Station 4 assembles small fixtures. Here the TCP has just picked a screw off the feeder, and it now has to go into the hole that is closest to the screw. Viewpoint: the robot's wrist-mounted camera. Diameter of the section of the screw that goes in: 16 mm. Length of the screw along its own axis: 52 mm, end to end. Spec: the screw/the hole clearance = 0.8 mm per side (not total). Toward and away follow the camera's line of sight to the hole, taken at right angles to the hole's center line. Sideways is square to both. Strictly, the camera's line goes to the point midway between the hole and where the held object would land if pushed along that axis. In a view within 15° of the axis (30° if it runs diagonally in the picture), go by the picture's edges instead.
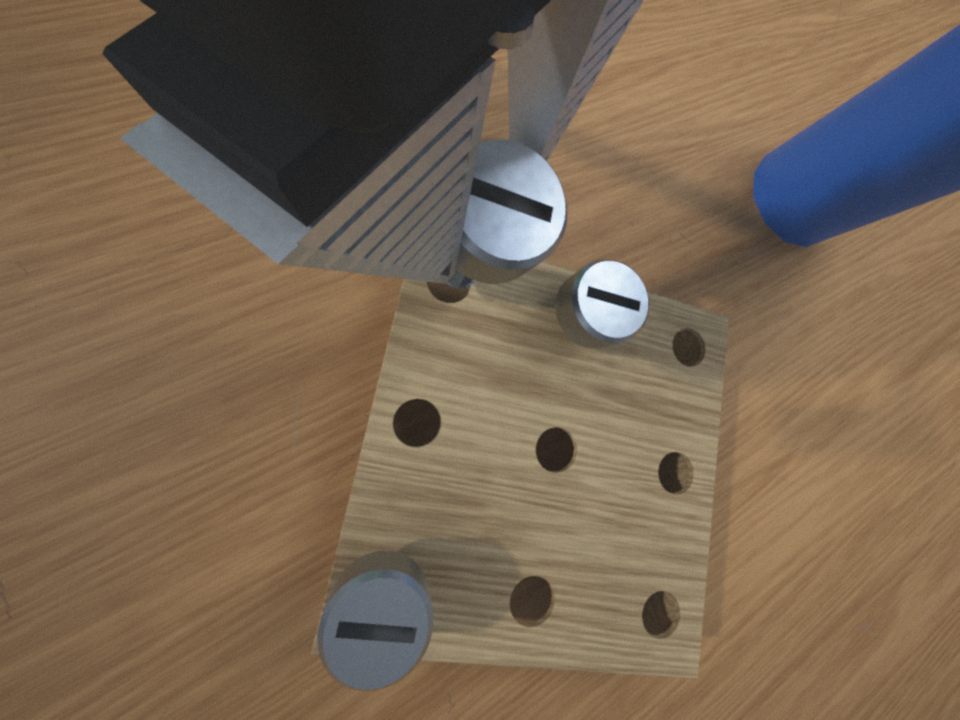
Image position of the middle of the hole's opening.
(449, 281)
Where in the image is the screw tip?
(458, 267)
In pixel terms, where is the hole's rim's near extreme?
(440, 300)
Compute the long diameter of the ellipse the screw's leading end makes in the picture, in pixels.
41 px
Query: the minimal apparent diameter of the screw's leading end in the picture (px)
38 px
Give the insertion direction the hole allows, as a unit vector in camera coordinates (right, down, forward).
[-0.22, 0.12, 0.97]
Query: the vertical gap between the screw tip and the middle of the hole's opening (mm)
11 mm
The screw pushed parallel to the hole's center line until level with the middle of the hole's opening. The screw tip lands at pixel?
(453, 277)
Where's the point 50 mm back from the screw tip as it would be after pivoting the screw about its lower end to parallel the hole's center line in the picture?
(495, 186)
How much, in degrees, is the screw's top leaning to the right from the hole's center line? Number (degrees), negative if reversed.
5
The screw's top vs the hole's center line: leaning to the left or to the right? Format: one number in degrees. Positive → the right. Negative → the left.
5
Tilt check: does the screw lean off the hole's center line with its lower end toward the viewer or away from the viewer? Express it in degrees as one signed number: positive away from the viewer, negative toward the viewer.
2
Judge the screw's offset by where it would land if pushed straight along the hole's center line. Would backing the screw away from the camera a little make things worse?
Yes
